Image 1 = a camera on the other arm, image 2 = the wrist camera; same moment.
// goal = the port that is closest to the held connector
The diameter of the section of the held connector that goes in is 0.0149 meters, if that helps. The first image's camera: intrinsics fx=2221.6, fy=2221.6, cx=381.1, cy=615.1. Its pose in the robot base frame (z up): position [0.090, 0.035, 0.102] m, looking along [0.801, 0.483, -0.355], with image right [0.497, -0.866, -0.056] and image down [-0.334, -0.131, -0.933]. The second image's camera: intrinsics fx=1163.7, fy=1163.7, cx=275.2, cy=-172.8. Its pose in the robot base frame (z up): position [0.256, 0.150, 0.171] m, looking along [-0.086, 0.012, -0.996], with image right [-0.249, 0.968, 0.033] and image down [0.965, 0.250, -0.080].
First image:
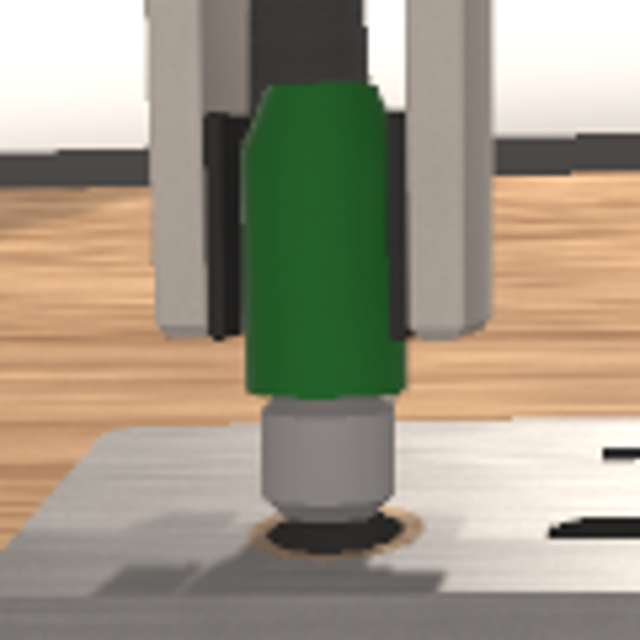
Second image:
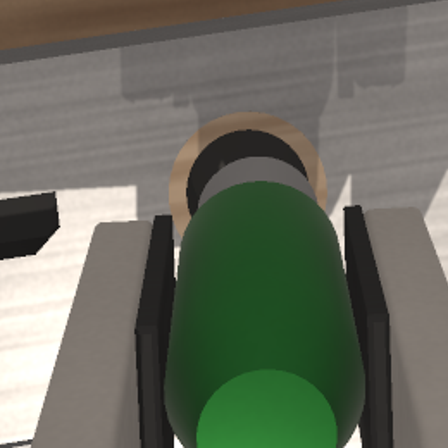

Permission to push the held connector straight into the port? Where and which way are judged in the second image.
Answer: Not yet. Swing the held connector's rear end 9° up in the image, pivoting on its tip. Shift the held connector 1 mm left and 2 mm up in the image. Then push it straight in.

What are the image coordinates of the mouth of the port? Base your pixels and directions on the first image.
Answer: (336, 531)

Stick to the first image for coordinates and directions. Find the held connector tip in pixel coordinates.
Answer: (329, 514)

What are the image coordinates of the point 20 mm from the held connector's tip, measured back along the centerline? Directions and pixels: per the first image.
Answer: (326, 335)

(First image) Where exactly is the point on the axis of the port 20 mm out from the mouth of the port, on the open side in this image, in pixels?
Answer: (324, 356)

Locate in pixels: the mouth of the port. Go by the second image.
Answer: (248, 192)

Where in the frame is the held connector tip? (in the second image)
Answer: (257, 208)

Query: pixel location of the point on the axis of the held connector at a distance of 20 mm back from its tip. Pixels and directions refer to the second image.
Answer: (260, 285)

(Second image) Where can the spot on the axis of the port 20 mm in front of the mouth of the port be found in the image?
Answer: (249, 235)

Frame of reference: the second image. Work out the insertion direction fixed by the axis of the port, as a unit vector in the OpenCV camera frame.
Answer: [-0.03, 0.08, 1.00]

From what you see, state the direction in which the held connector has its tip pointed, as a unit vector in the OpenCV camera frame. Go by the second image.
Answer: [-0.03, -0.08, 1.00]

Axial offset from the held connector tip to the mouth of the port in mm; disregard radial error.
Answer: 1 mm

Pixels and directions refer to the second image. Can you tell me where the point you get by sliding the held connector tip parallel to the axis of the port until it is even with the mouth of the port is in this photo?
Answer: (257, 205)

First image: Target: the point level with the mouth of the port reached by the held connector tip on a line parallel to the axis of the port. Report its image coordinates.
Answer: (329, 526)
